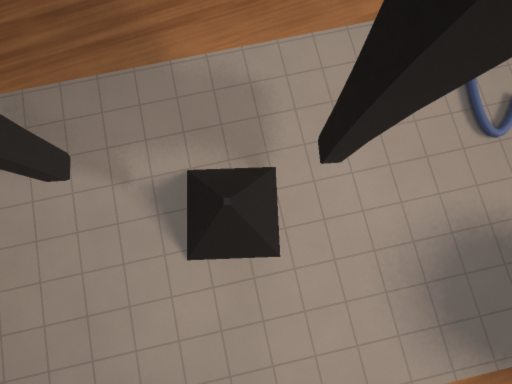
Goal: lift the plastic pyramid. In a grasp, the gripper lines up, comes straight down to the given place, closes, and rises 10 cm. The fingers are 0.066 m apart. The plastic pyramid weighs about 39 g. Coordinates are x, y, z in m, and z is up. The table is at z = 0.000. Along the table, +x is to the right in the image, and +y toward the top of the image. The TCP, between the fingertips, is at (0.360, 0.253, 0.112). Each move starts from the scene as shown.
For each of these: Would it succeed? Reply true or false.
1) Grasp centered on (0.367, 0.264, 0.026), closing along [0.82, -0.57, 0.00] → false
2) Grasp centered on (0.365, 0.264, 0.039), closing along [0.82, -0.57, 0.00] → false
